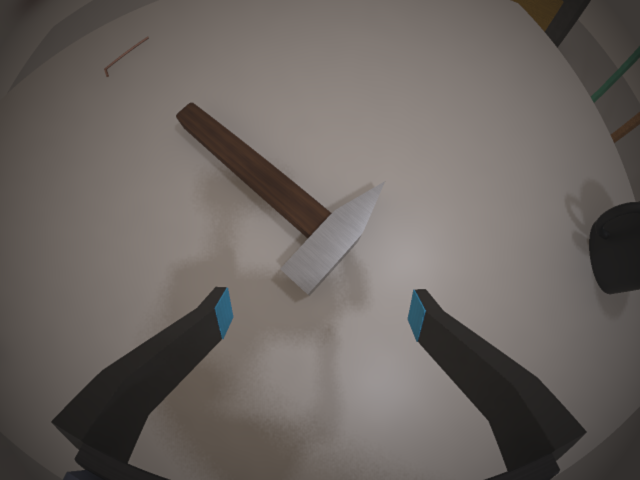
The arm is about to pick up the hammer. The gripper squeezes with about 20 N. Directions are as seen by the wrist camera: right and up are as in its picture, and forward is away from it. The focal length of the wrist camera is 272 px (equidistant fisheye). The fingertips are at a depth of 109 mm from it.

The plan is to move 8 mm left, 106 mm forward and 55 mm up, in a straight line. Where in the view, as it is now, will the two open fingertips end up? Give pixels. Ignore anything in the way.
(262, 205) and (357, 205)

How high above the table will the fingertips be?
-5 mm

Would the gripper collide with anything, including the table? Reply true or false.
true

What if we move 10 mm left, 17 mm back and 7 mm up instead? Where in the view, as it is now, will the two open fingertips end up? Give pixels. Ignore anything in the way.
(192, 291) and (400, 296)

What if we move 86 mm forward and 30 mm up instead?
(267, 235) and (372, 236)

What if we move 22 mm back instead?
(212, 316) and (429, 318)

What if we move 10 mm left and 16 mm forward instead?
(221, 294) and (379, 298)

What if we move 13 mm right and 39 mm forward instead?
(274, 287) and (409, 288)

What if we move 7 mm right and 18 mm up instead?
(244, 261) and (426, 262)

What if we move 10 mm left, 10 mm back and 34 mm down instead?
(207, 380) and (387, 388)
